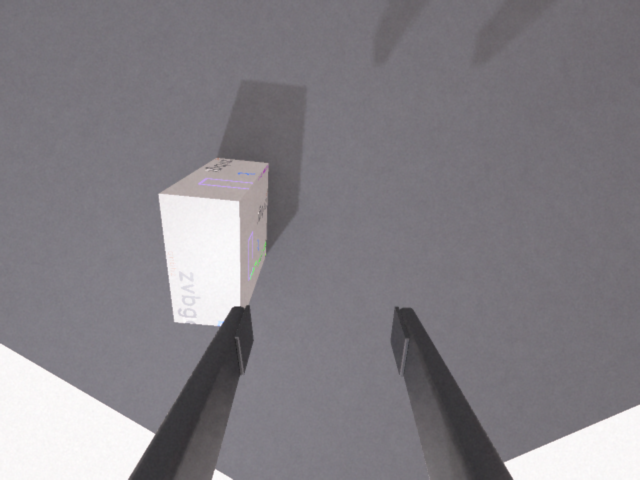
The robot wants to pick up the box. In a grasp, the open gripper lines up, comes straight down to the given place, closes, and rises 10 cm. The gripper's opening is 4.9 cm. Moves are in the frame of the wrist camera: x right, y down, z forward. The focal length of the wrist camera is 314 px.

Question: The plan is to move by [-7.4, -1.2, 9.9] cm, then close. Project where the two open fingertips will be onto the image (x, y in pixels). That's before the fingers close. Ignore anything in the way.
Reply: [172, 266] and [245, 266]

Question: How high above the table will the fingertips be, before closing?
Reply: 7.3 cm

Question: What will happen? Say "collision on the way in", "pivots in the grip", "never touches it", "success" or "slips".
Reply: collision on the way in
